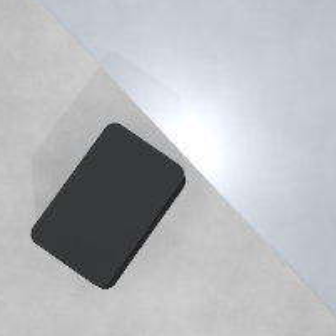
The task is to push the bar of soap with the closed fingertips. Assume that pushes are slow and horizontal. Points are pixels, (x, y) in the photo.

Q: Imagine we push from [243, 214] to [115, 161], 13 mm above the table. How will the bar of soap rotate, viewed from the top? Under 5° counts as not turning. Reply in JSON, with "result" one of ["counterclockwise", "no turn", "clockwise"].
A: {"result": "counterclockwise"}
